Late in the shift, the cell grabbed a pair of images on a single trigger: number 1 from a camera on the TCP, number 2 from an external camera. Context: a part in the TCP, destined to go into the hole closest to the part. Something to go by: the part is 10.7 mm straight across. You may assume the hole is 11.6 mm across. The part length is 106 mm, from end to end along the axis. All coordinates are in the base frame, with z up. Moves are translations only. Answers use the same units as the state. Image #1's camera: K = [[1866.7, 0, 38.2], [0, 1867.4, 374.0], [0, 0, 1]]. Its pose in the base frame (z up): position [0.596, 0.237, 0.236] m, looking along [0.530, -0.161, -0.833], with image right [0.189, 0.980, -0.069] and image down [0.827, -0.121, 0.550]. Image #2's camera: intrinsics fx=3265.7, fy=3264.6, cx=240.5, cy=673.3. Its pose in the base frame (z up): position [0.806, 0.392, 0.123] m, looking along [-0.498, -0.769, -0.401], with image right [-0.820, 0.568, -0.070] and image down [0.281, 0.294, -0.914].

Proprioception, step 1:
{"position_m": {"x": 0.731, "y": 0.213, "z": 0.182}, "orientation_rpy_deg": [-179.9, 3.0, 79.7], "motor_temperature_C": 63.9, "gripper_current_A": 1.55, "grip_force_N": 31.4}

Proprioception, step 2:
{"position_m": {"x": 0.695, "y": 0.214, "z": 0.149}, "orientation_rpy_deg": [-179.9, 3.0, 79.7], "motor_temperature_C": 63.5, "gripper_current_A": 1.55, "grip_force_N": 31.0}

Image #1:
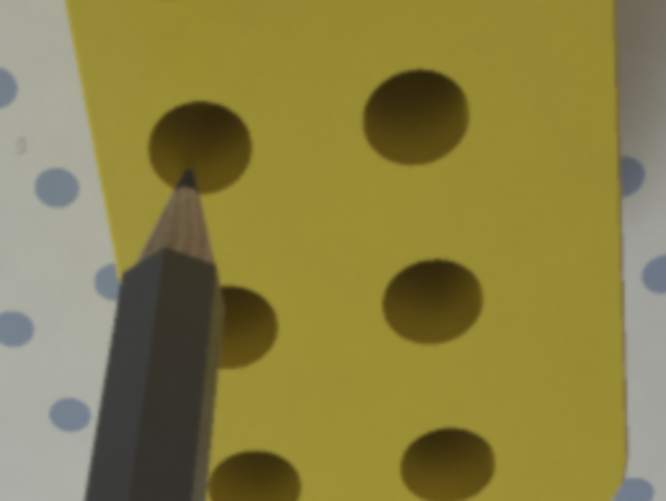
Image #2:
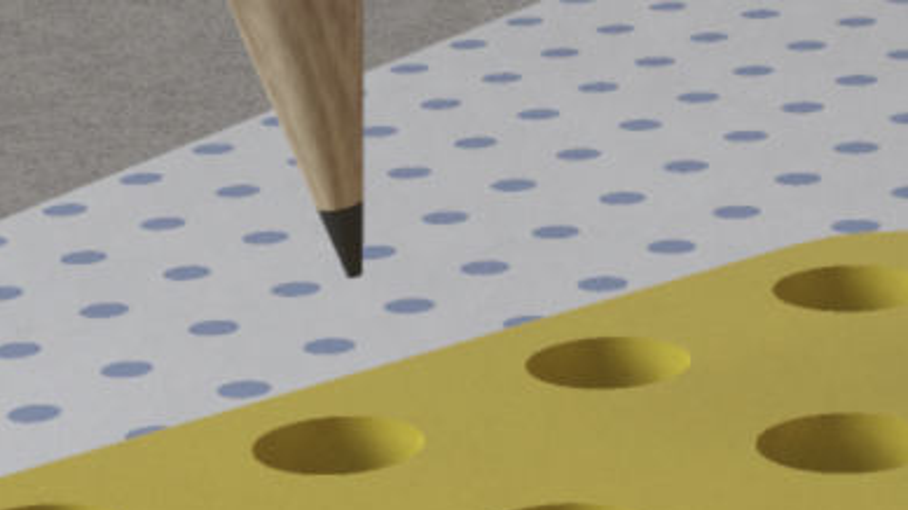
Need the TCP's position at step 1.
{"x": 0.731, "y": 0.213, "z": 0.182}
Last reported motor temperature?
63.5 C
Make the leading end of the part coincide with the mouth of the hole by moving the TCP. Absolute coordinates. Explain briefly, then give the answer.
Now at {"x": 0.695, "y": 0.214, "z": 0.149}
Move by {"x": 0.003, "y": 0.001, "z": -0.011}
x: 0.695 + 0.003 = 0.698
y: 0.214 + 0.001 = 0.215
z: 0.149 - 0.011 = 0.138
So: {"x": 0.698, "y": 0.215, "z": 0.138}
